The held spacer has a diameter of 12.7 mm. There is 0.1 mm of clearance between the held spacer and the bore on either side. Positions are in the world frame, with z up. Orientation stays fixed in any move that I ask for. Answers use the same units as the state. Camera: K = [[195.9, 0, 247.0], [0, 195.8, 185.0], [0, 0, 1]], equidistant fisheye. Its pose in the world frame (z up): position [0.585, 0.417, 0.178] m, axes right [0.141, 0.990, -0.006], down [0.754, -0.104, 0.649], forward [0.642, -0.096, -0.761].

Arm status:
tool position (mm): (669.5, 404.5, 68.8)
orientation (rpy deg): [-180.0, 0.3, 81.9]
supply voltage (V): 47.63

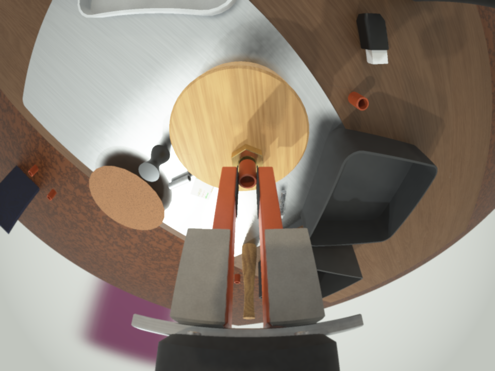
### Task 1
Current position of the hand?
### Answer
(669.5, 404.5, 68.8)
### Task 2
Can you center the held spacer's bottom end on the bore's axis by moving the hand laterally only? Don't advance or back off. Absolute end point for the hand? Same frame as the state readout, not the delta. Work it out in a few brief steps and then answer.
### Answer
Now at (669.5, 404.5, 68.8)
Move by (0.1, 0.0, 0.0)
x: 669.5 + 0.1 = 669.6
y: 404.5 + 0.0 = 404.5
z: 68.8 + 0.0 = 68.8
So: (669.6, 404.5, 68.8)
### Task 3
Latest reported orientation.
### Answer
[-180.0, 0.3, 81.9]
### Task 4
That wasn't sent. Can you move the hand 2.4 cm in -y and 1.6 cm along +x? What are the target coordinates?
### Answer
(685.5, 380.5, 68.8)
